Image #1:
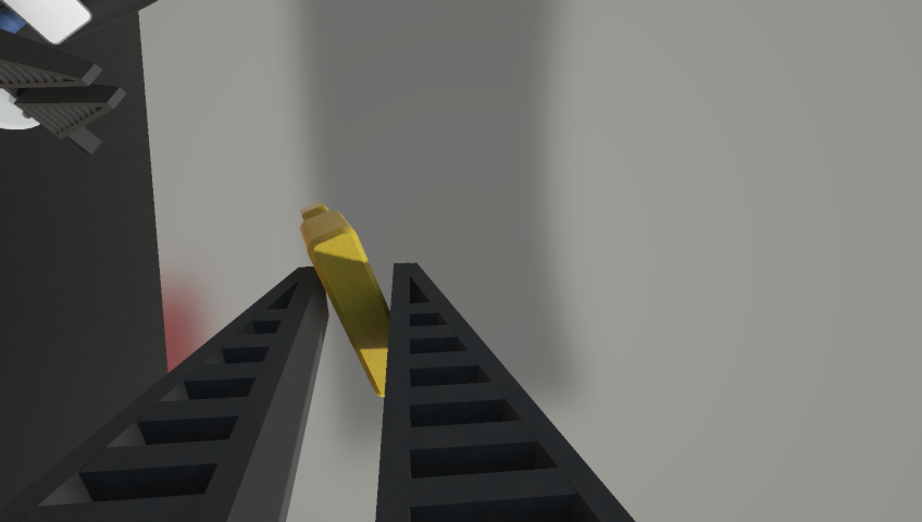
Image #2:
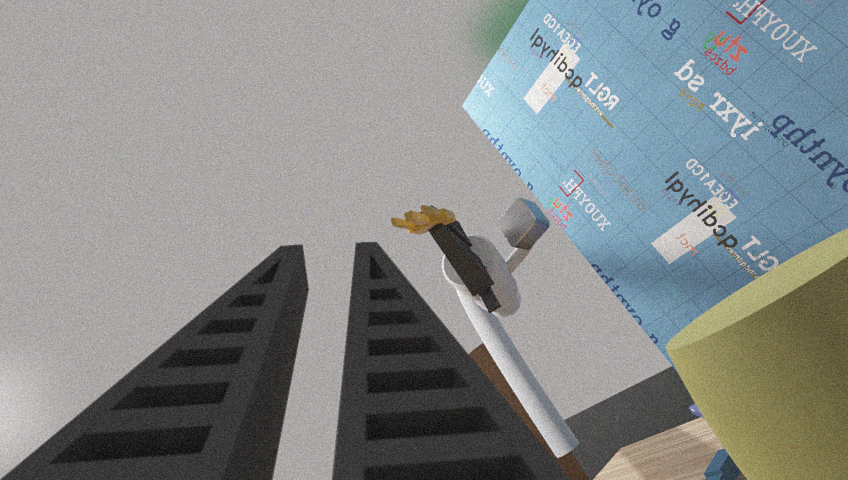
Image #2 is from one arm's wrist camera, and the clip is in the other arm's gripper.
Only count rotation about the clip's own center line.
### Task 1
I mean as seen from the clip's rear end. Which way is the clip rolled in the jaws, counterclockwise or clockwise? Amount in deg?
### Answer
18° counterclockwise

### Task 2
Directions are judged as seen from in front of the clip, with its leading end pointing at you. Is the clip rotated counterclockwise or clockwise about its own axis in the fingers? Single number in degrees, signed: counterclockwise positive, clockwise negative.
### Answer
-18
